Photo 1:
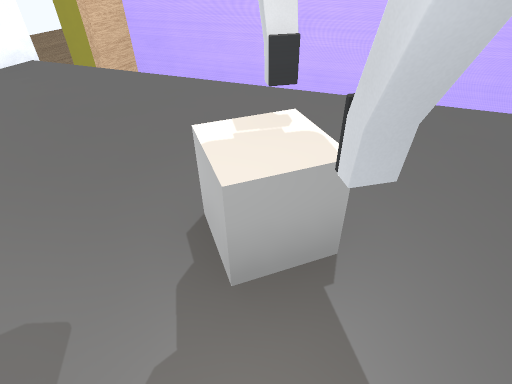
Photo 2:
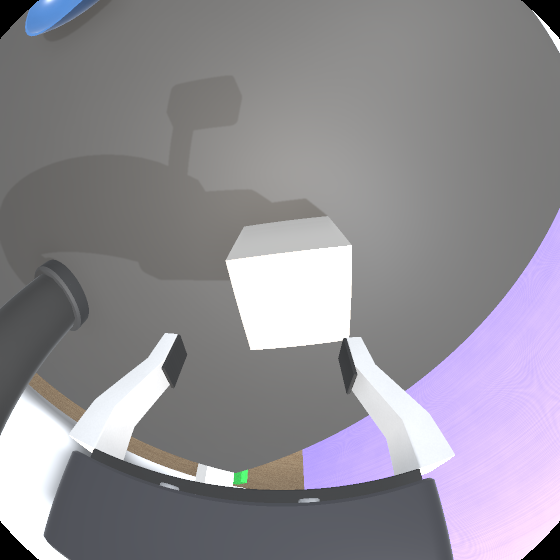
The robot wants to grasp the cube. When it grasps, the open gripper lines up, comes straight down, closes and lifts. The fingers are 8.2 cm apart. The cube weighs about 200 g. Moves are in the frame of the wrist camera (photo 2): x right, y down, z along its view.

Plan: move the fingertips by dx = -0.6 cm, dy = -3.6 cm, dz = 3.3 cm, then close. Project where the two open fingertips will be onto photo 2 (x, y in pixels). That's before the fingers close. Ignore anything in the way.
[193, 278] and [319, 278]

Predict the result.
A finger hits the cube on the way in.

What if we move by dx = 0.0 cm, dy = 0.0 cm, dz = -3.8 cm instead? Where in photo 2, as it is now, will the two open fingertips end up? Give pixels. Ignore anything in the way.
[147, 369] and [366, 377]

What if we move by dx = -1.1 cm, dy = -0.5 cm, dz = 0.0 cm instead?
[165, 333] and [319, 339]

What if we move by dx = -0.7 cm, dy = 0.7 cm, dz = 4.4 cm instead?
[199, 337] and [313, 340]

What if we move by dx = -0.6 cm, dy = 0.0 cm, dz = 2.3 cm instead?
[190, 334] and [321, 337]
